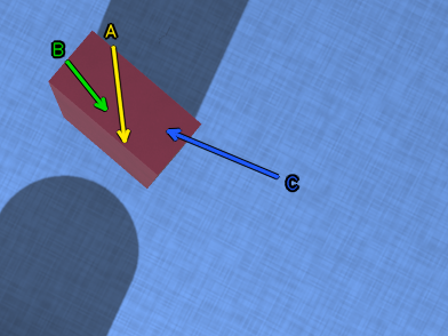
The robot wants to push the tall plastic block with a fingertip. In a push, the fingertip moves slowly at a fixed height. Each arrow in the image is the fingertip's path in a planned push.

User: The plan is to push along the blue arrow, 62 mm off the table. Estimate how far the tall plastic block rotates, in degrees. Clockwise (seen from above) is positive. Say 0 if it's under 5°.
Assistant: 0

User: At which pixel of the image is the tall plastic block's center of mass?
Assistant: (123, 120)

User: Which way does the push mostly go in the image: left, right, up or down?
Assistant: left

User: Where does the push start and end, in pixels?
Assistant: From (277, 176) to (169, 131)
